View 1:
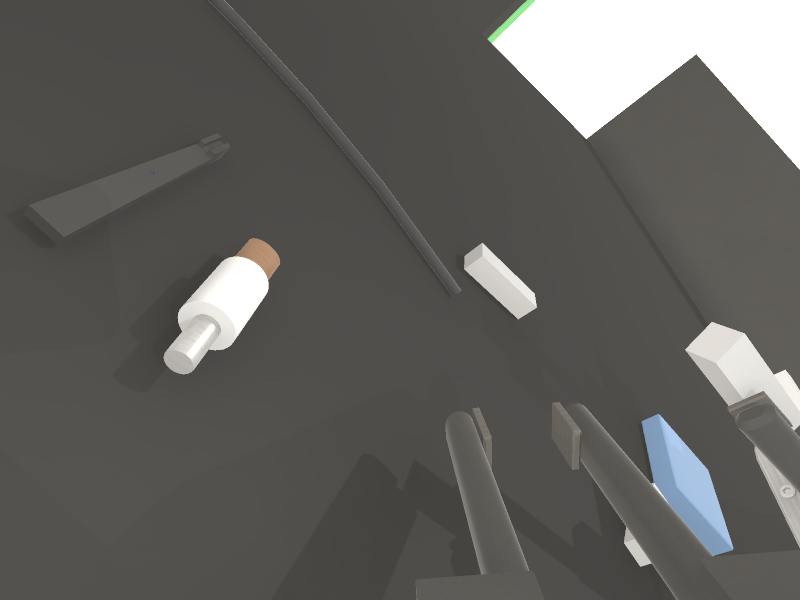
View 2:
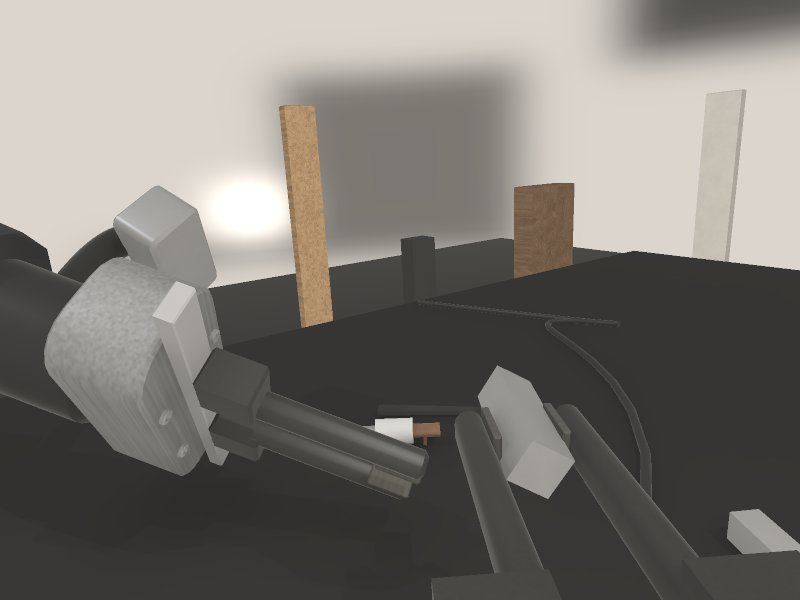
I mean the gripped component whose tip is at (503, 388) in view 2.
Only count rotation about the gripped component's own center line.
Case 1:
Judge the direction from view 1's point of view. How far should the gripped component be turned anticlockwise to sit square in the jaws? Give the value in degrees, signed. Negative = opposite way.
-31
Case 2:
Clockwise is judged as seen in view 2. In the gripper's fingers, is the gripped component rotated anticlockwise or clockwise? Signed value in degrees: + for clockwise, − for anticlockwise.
31
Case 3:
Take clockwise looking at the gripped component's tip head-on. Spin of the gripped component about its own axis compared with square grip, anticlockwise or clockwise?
anticlockwise
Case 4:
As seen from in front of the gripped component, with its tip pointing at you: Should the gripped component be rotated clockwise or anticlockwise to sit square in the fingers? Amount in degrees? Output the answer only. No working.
31° clockwise
